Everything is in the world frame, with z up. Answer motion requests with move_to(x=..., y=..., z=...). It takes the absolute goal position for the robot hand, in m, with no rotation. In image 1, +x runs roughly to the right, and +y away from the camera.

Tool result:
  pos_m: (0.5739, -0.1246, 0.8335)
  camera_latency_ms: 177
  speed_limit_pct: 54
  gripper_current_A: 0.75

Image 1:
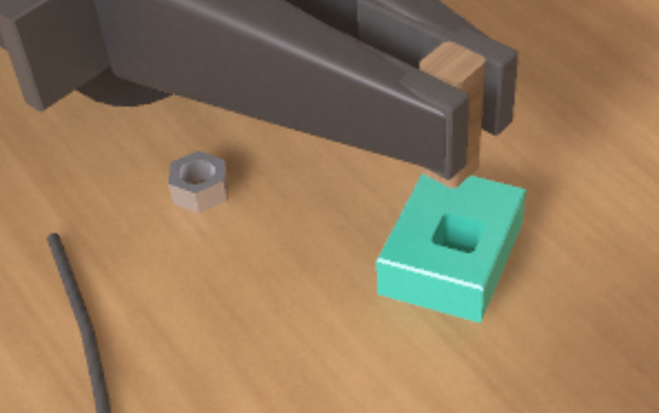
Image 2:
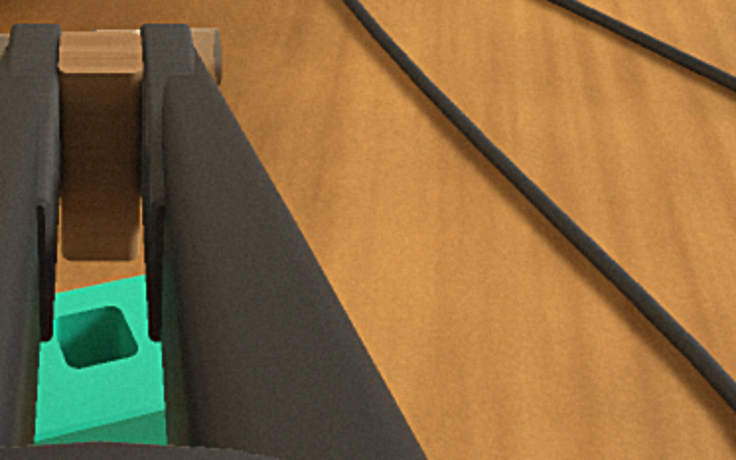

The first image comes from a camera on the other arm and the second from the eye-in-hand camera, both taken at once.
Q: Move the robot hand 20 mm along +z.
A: move_to(x=0.5739, y=-0.1246, z=0.8535)
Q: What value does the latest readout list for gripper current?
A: 0.75 A
